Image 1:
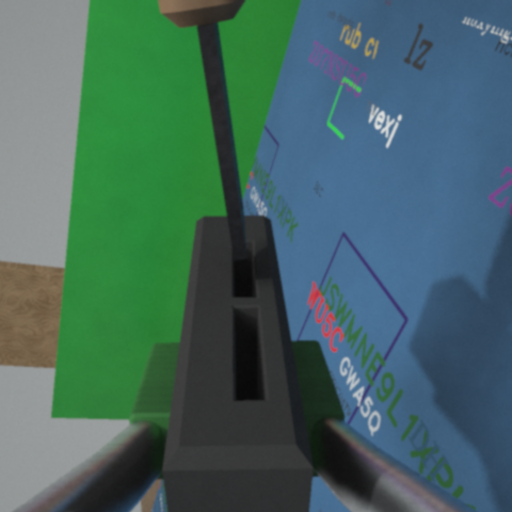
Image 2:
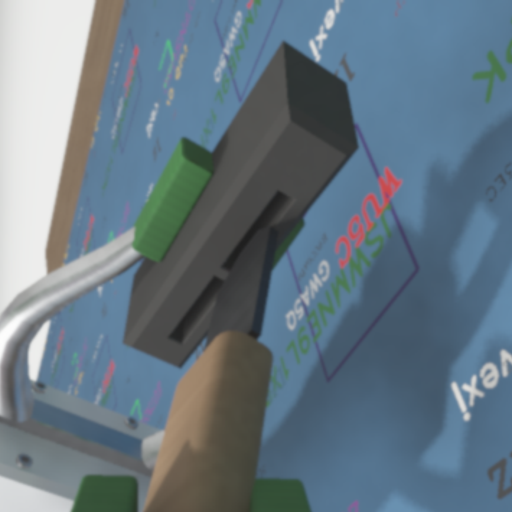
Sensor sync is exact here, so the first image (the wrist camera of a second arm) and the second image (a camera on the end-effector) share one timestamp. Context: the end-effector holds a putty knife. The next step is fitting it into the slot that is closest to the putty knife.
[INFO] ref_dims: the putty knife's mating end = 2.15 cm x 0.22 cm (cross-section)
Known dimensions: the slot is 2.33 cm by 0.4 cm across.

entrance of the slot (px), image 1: [244, 265]
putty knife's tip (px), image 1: [244, 269]
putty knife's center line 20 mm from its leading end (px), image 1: [229, 165]
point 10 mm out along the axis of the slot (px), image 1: [243, 216]
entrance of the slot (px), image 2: [256, 235]
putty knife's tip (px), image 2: [251, 243]
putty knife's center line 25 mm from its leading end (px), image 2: [236, 312]
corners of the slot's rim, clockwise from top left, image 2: [278, 191], [294, 199], [236, 274], [221, 267]
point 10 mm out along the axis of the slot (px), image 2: [256, 262]
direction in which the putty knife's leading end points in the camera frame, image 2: [0.16, -0.74, 0.66]
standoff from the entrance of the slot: 0.3 mm
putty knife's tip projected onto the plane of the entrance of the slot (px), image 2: [251, 242]
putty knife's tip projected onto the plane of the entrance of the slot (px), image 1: [244, 271]
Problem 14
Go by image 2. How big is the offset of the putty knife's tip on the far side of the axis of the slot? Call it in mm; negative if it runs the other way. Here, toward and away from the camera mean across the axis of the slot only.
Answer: 1.9
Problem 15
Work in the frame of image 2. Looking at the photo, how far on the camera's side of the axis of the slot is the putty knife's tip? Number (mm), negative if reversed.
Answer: -1.9
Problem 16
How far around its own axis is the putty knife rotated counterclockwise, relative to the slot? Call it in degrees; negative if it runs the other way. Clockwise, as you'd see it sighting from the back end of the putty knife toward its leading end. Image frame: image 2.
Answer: 0
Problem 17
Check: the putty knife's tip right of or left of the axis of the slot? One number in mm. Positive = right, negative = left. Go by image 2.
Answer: -1.2
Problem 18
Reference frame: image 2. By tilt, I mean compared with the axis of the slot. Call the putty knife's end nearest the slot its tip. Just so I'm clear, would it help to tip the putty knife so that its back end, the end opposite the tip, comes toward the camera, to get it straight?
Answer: No
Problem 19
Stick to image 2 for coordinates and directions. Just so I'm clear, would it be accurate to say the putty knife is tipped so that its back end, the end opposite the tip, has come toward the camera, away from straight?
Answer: Yes
